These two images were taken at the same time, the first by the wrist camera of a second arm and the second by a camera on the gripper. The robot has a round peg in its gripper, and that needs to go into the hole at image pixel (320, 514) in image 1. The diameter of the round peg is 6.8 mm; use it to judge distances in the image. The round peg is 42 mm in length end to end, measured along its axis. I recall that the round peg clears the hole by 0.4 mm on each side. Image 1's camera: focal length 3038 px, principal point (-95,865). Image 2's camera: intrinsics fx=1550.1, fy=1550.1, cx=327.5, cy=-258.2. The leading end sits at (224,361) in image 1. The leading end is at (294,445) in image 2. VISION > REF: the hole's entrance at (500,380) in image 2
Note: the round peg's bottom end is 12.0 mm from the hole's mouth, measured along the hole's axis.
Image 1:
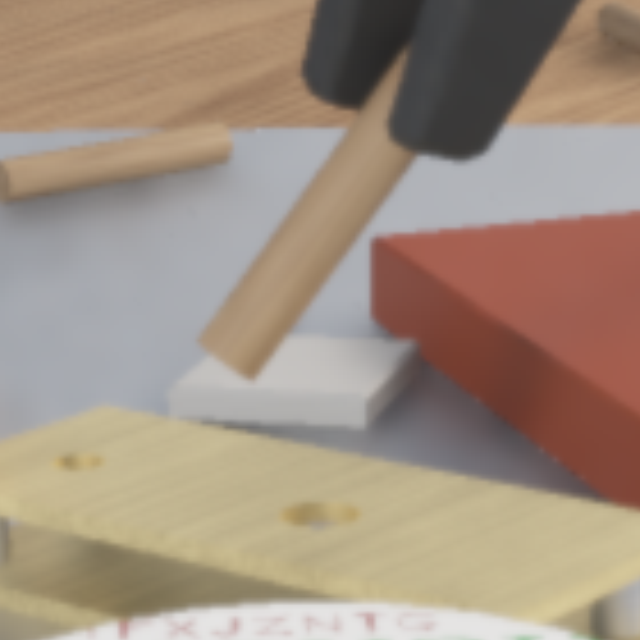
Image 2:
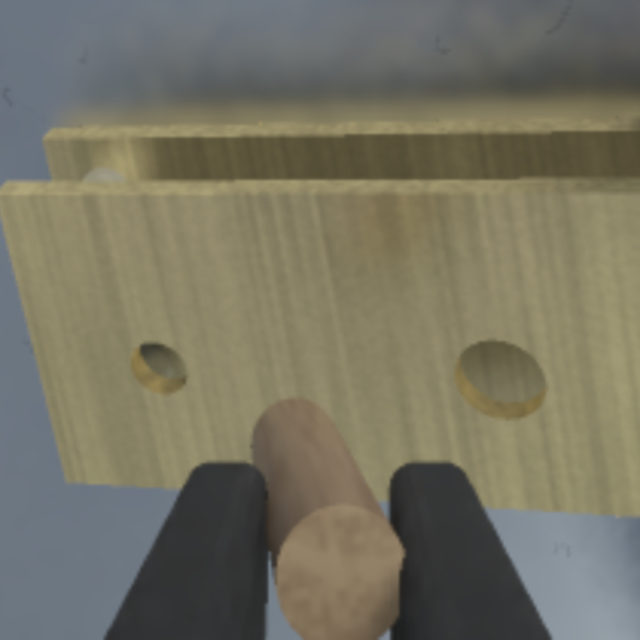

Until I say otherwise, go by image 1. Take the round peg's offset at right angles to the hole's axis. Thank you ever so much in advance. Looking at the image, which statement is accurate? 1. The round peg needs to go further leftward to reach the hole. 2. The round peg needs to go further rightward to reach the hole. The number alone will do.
2
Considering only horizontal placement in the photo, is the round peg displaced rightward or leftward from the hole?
It's displaced leftward.
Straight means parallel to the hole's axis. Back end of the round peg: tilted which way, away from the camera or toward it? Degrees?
Away from the camera, 9°
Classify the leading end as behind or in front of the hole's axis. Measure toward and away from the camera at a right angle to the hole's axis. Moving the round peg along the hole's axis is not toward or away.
behind
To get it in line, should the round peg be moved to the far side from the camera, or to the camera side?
To the camera side, 10.9 mm.
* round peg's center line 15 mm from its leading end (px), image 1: (319,230)
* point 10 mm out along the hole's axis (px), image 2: (478,466)
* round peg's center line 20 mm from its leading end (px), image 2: (312,494)
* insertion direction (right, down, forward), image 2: [0.27, -0.28, 0.92]
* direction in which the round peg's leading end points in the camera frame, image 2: [-0.08, 0.27, 0.96]
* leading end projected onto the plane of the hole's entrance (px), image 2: (335,345)
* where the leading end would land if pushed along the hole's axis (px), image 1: (227,482)
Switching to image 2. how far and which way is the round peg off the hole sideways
13.7 mm left
